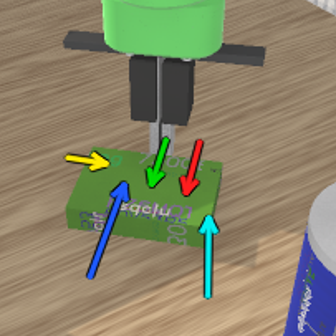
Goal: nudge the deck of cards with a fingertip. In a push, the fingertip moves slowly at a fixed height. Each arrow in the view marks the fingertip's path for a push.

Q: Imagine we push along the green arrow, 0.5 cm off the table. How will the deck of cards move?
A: It slides along with almost no turn.
